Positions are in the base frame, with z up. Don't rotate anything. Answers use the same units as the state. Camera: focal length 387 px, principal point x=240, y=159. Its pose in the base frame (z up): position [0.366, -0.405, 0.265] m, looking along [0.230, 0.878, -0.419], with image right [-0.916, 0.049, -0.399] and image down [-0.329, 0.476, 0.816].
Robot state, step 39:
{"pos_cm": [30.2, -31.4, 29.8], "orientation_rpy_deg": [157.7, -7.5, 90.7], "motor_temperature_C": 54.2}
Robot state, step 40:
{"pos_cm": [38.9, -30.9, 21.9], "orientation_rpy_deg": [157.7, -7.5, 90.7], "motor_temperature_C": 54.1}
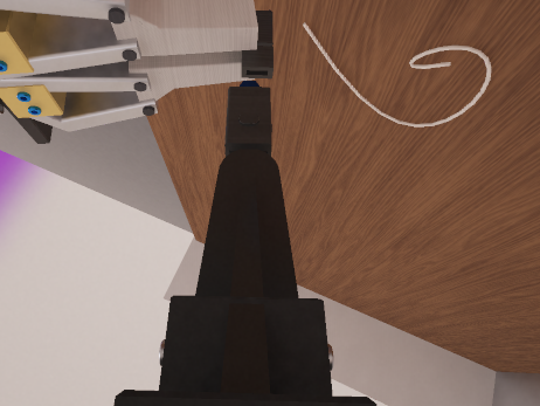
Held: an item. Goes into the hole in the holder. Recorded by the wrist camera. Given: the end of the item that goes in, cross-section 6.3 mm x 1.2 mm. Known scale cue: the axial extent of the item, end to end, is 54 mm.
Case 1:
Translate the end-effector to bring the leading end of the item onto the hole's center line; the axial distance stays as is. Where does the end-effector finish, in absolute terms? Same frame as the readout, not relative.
[38.7, -30.9, 21.8]
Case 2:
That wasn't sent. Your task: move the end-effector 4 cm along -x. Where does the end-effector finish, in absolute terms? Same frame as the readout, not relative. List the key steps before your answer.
Now at [38.9, -30.9, 21.9]
Move by [-4.0, 0.0, 0.0]
x: 38.9 - 4.0 = 34.9
y: -30.9 + 0.0 = -30.9
z: 21.9 + 0.0 = 21.9
=> [34.9, -30.9, 21.9]
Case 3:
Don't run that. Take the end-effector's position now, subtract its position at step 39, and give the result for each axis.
[8.7, 0.5, -7.9]
